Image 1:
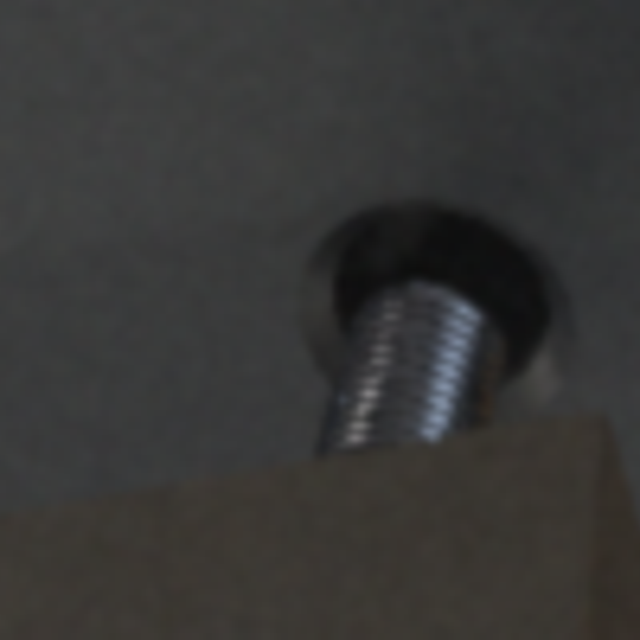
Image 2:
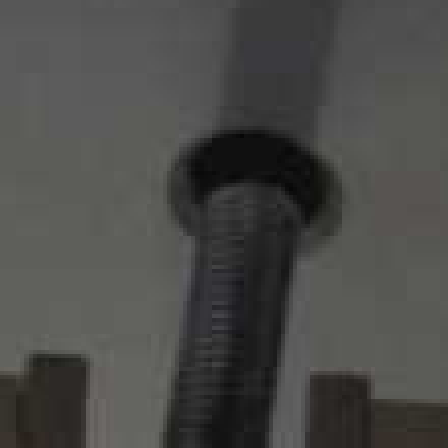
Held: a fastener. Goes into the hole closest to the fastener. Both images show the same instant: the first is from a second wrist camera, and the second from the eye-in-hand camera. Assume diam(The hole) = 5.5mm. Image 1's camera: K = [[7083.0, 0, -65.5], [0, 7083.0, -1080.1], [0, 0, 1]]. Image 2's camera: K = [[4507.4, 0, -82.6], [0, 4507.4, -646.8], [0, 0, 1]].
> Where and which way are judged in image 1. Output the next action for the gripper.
It's lined up and straight, so push it straight in.
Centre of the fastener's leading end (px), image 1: (427, 347)
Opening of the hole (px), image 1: (435, 320)
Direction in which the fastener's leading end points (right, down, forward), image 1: [0.22, -0.37, 0.90]
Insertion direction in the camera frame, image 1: [0.22, -0.37, 0.90]
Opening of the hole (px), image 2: (255, 196)
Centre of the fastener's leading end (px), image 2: (251, 218)
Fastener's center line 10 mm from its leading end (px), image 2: (222, 401)
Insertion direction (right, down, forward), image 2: [0.17, -0.51, 0.84]
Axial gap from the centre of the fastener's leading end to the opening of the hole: 1.3 mm
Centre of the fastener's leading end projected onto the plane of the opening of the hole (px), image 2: (255, 196)
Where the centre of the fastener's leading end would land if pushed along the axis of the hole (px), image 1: (435, 320)
